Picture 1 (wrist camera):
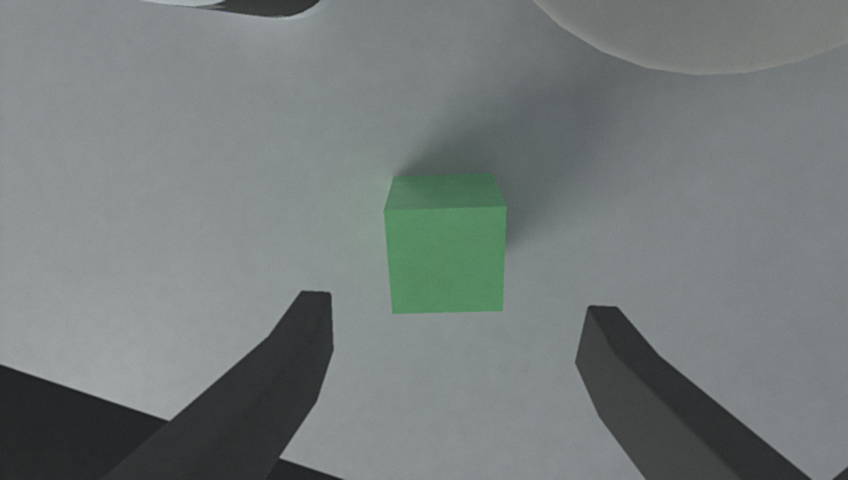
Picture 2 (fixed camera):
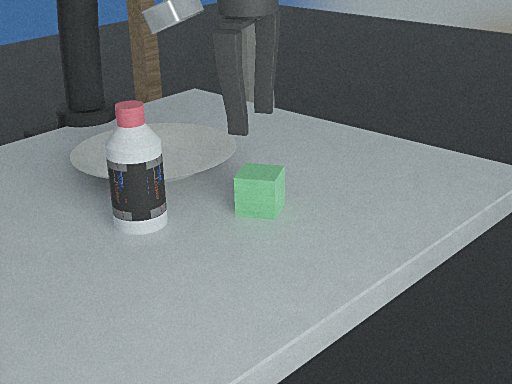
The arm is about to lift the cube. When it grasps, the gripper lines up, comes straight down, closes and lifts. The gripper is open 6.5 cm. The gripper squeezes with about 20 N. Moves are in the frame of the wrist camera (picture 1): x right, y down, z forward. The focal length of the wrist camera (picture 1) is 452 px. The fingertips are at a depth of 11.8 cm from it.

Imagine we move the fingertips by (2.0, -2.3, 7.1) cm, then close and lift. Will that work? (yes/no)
no
